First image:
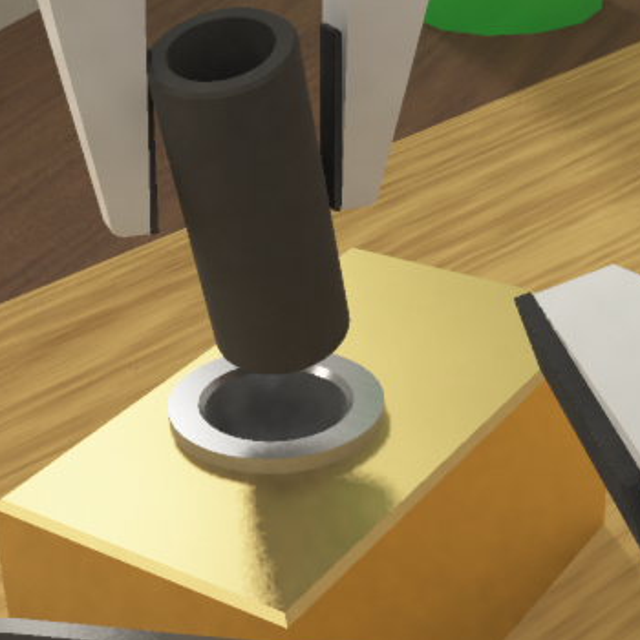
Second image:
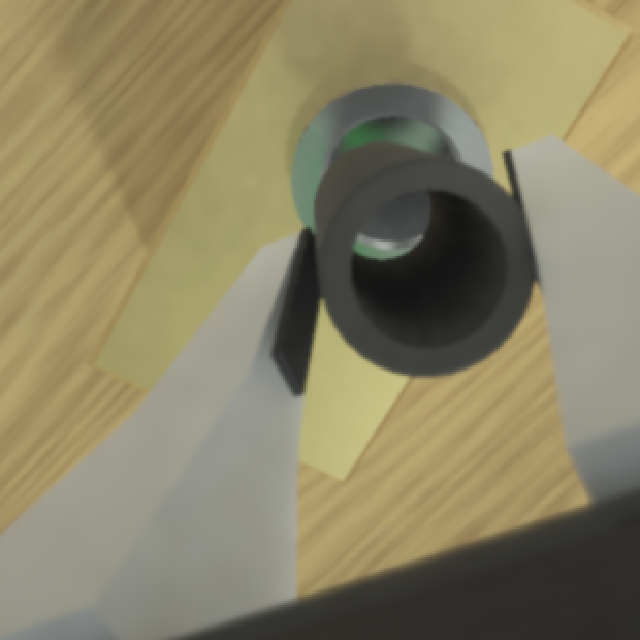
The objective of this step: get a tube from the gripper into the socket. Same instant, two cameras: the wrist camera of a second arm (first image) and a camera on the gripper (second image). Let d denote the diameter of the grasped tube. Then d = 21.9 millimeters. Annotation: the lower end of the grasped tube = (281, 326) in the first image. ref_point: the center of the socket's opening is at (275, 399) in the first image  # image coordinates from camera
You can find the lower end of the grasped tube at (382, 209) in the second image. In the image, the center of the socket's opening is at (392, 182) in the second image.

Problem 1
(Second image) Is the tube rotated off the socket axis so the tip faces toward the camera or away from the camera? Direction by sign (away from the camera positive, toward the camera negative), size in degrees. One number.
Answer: 15
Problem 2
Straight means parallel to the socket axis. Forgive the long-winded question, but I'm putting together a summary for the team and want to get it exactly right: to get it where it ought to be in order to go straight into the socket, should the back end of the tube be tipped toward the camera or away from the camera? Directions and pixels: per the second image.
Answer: Away
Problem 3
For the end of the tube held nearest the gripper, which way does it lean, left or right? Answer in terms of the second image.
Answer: right
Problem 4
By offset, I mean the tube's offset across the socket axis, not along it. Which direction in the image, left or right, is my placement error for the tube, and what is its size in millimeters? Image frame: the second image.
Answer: Left, 1.8 mm
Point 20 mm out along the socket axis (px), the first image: (268, 292)
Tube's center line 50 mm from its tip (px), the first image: (225, 71)
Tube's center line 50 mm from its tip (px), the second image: (424, 262)
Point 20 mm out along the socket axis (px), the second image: (394, 226)
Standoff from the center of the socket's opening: 14.1 mm
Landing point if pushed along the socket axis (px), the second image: (382, 179)
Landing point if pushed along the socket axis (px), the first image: (286, 401)
